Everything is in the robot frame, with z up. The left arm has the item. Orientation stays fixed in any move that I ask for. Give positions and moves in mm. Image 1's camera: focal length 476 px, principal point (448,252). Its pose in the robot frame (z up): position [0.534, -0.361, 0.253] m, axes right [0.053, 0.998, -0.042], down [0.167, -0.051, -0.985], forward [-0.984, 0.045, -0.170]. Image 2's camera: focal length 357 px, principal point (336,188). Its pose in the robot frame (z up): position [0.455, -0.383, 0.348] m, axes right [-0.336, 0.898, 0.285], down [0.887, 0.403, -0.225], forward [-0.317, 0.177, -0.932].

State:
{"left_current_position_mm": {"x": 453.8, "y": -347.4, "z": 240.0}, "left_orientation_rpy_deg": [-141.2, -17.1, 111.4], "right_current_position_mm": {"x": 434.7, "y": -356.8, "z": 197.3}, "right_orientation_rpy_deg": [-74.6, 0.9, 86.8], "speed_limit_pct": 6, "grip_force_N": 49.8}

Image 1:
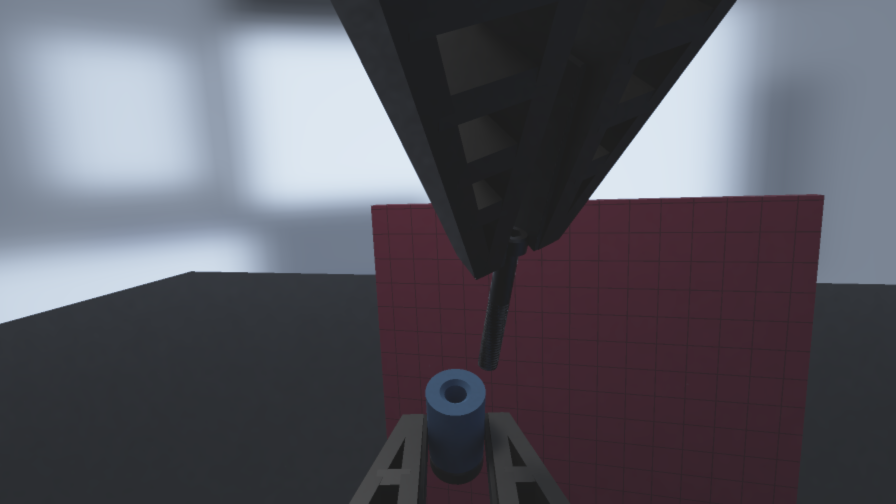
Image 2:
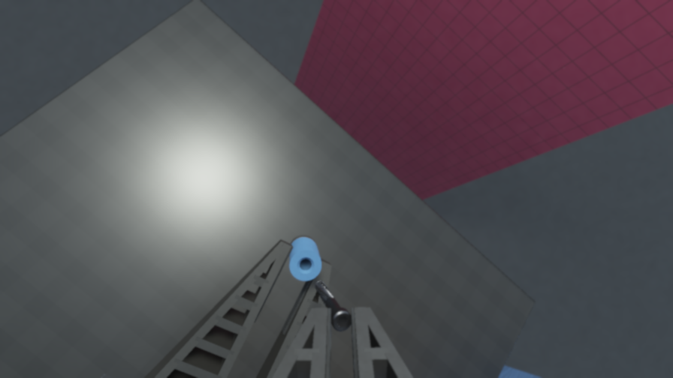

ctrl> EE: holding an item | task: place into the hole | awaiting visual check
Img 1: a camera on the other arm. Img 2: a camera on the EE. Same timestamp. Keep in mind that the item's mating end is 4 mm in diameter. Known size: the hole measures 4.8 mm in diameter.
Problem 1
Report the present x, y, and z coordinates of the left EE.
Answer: {"x": 453.8, "y": -347.4, "z": 240.0}
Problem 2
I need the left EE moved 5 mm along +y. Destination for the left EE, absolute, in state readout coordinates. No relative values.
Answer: {"x": 453.8, "y": -342.4, "z": 240.0}
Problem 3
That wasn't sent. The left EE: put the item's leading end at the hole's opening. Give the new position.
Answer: {"x": 448.2, "y": -353.6, "z": 232.2}
